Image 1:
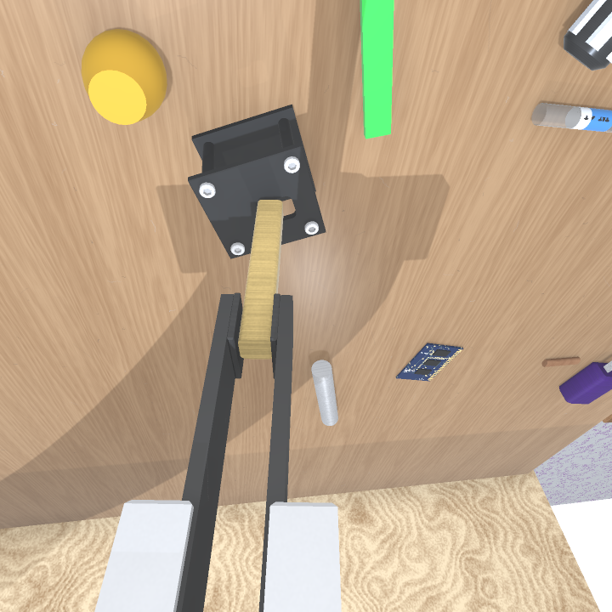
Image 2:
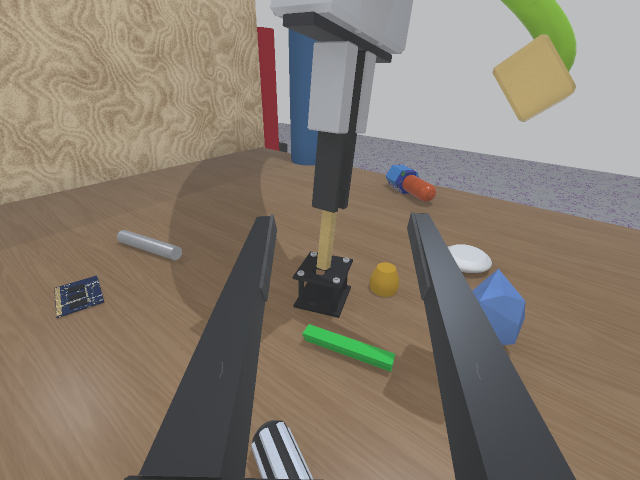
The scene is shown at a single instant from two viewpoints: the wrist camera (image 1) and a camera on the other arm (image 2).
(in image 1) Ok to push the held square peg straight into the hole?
Not yet. Tilt the held square peg's back end 8° right, pivoting on its leading end. Twist it 15° counterclockwise, as seen from its back end. Move the held square peg 4.1 mm right and 2.3 mm away from the camera. Then slide it straight in.
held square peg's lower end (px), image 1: (270, 210)
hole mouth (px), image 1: (280, 209)
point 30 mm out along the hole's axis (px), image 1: (288, 259)
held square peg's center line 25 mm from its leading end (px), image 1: (266, 252)
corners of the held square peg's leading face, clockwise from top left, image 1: (257, 199), (282, 200), (283, 220), (259, 219)
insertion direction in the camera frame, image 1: [-0.13, -0.76, 0.64]
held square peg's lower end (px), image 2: (323, 266)
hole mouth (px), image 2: (318, 270)
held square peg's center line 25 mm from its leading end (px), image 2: (326, 240)
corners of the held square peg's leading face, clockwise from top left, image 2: (315, 266), (321, 263), (331, 266), (325, 270)
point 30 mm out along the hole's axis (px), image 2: (319, 240)
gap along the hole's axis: 2.5 mm
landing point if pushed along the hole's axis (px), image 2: (323, 269)
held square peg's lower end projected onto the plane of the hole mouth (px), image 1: (270, 206)
